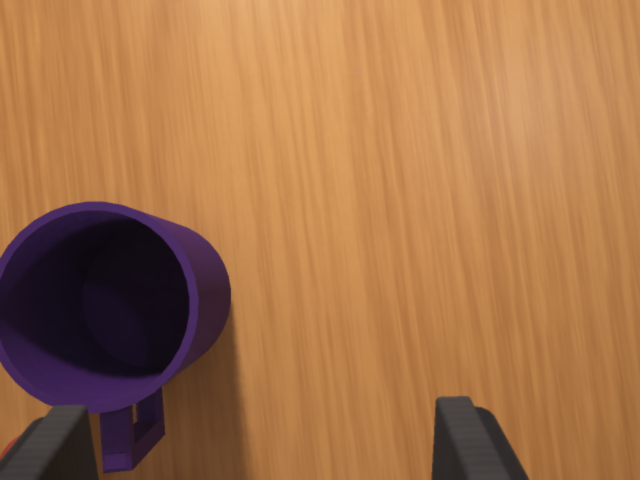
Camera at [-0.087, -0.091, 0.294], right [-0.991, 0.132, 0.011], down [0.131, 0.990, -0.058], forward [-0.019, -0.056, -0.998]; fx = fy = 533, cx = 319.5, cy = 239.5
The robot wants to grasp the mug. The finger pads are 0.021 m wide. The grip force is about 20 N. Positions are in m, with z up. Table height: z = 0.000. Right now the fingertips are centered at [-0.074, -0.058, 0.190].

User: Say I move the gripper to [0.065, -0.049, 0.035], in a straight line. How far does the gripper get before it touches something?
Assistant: About 0.145 m

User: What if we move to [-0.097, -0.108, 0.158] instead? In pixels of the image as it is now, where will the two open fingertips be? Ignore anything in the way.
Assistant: [215, 201] and [465, 197]

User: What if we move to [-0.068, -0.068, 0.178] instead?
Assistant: [89, 392] and [388, 385]

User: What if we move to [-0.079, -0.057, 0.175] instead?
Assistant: [149, 434] and [442, 427]
